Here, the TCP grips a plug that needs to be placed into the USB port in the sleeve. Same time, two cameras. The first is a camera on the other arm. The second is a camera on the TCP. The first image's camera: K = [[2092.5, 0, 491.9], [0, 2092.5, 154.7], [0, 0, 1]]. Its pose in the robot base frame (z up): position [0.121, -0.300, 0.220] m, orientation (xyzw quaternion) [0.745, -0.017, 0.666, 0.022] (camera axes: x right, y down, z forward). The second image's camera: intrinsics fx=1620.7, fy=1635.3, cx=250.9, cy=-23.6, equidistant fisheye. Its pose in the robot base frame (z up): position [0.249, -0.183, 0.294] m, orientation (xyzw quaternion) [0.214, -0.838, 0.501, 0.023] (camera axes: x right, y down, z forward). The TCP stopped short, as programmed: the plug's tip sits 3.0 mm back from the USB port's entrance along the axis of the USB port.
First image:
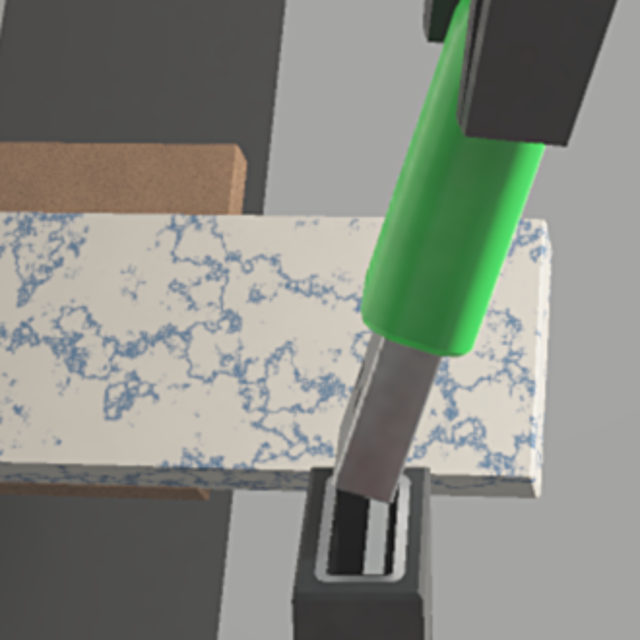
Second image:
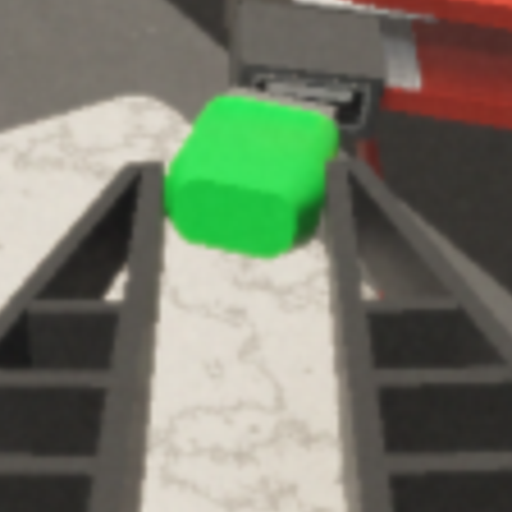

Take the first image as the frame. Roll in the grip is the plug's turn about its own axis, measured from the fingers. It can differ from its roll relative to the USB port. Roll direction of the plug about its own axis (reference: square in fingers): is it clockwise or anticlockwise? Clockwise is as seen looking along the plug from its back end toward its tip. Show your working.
Across its tip, its midline runs from x=334, y=457 to x=392, y=475
Square in the fingers, that would run from x=335, y=459 to x=392, y=472
So it's rolled about 11° clockwise
Answer: Clockwise
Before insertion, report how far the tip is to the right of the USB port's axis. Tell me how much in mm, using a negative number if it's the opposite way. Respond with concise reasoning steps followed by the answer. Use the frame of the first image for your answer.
Tip at x=364, y=466, USB port at x=364, y=526
Gap along the axis ≈ 3.0 mm
Pushed straight in, it lands at x=365, y=500
Its miss has a component of 1.7 px to the right
Scale that way ≈ 13.6 px/mm
Offset = 1.7 / 13.6 = 0.1 mm
Answer: 0.1
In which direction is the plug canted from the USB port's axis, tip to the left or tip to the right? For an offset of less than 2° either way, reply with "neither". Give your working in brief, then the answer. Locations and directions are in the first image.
Tip at x=364, y=466
20 mm back along its center line: x=450, y=217
If it were straight, that would be at x=356, y=223
The difference has a component of 95.0 px to the right
At about 14.13 px/mm, that's 95.0 / 14.13 = 6.7 mm
Its back end leans asin(6.7 / 20) = 20° that way, so its tip points to the left
Answer: Left
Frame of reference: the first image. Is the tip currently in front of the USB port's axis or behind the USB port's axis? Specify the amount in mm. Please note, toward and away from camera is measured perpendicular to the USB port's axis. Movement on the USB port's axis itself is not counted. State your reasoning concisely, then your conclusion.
The first image: tip at x=364, y=466, USB port at x=364, y=526
The second image: tip at x=280, y=115, USB port at x=308, y=102
Let g be the gap along the axis, d the offset away from the first image's camera, and s the offset to the right in the first image
s ≈ 0.1 mm
In the first image it looks 4.4 mm out along the axis: 0.82 g + 0.57 d = 4.4
In the second image it looks -3.2 mm across the axis (right is positive): -0.98 d + 0.18 s = -3.2
Solving: g = 3.1 mm, d = 3.3 mm
Answer: Behind, 3.3 mm
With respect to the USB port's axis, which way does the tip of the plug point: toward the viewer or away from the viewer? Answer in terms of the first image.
Toward
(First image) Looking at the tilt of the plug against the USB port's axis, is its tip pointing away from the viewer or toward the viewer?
Toward
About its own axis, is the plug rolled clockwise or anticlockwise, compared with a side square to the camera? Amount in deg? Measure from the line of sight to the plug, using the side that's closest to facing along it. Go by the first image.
Anticlockwise, 5°
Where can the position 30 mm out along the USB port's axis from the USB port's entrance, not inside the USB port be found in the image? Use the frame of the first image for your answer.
x=352, y=151
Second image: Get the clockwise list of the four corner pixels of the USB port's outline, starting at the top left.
x=258, y=78, x=365, y=90, x=357, y=125, x=251, y=114
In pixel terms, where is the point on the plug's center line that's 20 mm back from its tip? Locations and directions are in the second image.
x=259, y=161
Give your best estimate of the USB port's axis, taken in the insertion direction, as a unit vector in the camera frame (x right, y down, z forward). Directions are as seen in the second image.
[-0.02, -0.49, 0.87]
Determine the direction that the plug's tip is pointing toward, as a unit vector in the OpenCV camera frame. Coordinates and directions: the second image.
[0.12, -0.15, 0.98]
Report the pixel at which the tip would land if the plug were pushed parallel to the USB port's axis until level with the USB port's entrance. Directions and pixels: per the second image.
x=279, y=100
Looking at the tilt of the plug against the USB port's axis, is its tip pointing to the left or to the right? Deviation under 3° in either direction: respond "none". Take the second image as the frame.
Right
